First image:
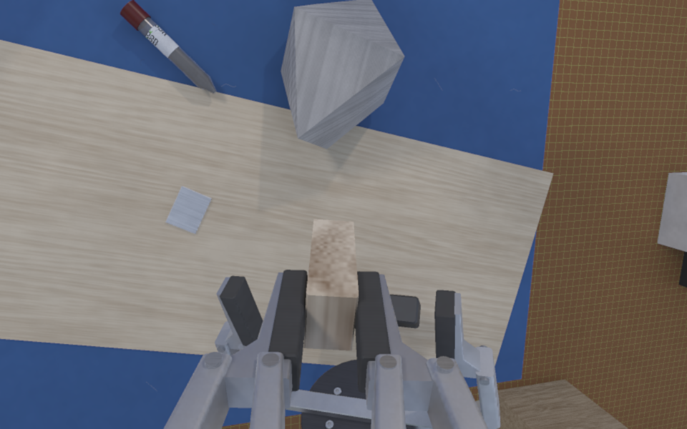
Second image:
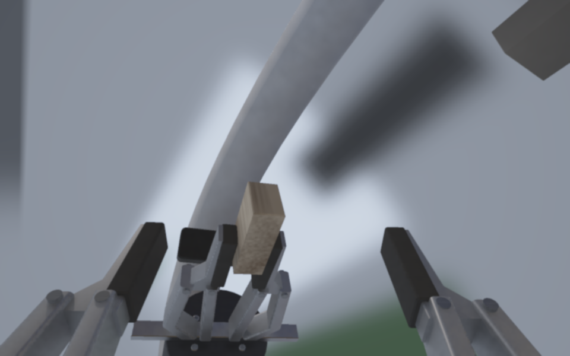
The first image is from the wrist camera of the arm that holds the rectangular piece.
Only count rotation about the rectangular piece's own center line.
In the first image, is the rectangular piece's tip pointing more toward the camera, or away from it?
away
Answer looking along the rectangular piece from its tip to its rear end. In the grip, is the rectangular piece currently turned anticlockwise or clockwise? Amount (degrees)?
2.7° anticlockwise
